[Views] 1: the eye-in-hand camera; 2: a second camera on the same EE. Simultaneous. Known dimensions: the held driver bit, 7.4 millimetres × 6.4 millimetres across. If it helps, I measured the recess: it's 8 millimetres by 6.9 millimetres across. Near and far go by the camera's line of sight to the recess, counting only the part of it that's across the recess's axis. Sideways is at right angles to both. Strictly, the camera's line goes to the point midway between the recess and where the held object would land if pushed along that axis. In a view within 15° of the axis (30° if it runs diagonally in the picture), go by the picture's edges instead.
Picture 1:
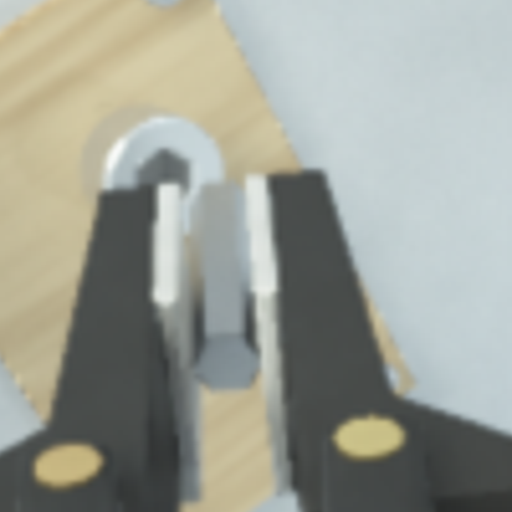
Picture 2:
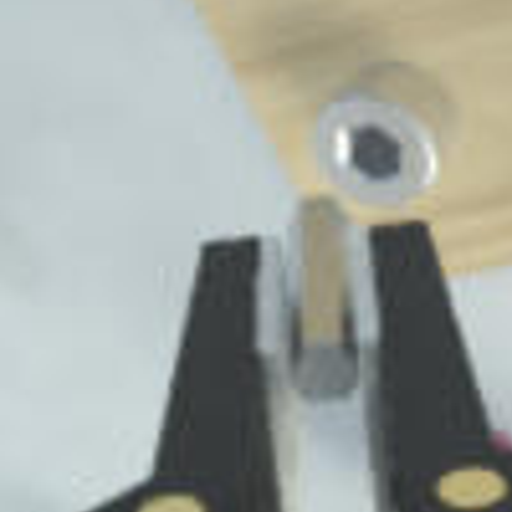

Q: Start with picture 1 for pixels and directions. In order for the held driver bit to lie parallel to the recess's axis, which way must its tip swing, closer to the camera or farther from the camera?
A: Closer
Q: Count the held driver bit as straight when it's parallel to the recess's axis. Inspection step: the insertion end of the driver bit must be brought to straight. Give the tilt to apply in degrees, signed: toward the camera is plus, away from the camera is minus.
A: 14°
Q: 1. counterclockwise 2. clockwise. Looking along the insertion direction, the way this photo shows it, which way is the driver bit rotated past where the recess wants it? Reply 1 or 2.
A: 2
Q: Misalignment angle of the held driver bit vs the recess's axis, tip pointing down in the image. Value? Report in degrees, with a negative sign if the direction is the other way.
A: -21
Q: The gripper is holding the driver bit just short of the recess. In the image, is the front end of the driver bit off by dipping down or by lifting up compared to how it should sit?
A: up
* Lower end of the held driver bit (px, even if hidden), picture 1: x=220, y=205
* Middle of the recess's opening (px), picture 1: x=166, y=181
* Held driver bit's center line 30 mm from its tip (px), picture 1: x=226, y=336
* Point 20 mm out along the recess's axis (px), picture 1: x=234, y=219
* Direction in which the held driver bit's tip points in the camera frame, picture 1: [-0.05, -0.43, 0.90]
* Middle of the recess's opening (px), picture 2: x=371, y=154
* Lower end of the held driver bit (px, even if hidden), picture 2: x=319, y=220
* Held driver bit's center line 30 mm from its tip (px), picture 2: x=324, y=346
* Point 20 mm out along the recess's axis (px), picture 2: x=306, y=243
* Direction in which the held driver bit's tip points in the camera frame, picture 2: [-0.05, -0.43, 0.90]
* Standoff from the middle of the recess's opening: 14.9 mm
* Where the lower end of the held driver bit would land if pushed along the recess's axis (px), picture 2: x=366, y=155
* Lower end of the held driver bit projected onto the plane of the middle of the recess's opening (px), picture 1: x=170, y=178
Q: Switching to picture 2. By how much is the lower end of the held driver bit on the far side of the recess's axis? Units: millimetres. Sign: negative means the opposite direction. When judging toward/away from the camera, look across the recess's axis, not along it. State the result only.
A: 0.5
